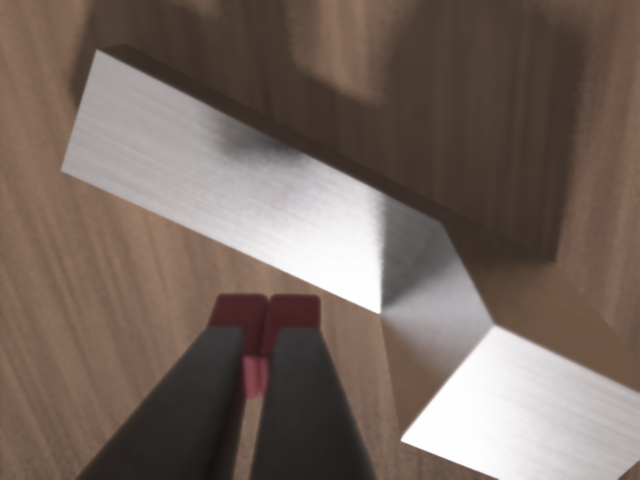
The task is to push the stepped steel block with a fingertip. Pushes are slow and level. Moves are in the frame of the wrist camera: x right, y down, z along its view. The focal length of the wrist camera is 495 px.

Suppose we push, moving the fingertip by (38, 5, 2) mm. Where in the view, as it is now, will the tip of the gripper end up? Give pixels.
(462, 336)

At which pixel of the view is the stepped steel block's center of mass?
(408, 279)

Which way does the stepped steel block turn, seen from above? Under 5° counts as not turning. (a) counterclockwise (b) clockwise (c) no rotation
c
